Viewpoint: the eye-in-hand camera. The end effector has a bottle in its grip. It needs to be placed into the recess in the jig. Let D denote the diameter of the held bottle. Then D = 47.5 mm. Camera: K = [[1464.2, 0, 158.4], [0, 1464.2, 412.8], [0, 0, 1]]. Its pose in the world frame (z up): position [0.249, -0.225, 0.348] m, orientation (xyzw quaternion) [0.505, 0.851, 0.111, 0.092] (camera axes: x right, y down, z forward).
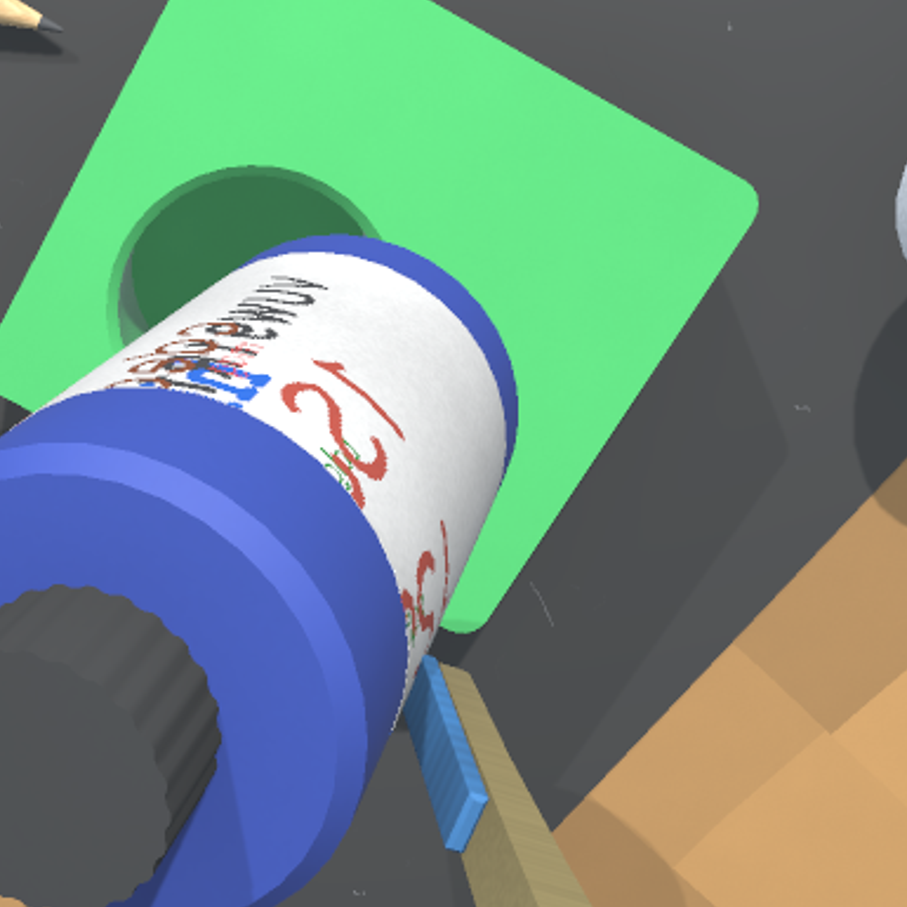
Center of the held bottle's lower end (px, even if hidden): (347, 399)
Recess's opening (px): (252, 312)
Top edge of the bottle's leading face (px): (350, 246)
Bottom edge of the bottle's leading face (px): (343, 542)
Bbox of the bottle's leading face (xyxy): [200, 246, 505, 543]
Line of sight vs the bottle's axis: 23 deg
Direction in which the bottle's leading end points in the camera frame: [0.36, -0.31, 0.88]

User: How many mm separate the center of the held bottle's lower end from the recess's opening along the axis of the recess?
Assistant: Hard to tell from nearly end-on: about 44 to 71 mm. A side view would settle it.
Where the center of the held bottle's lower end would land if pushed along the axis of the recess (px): (319, 302)
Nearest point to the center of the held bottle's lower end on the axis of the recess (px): (260, 413)
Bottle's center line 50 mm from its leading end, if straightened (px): (383, 528)

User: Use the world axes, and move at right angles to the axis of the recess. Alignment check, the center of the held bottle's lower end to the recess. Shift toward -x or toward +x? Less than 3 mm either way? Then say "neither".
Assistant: +x

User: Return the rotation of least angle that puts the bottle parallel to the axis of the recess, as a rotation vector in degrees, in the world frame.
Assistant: [-15, -11, 0]

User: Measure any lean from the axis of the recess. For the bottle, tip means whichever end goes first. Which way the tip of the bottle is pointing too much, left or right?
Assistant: It points too much to the right.

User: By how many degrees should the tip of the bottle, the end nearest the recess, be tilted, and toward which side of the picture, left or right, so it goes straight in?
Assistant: 19° to the left

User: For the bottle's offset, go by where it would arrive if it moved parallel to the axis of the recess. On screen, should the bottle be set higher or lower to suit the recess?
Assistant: lower

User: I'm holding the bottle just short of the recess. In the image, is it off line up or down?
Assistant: up

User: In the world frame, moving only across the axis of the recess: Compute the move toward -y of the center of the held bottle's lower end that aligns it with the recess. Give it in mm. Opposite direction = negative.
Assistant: 9.6

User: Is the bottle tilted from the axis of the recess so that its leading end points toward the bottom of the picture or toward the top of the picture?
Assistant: Up

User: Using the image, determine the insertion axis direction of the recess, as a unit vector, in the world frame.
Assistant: [0.00, 0.00, -1.00]
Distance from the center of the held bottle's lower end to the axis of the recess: 12.2 mm
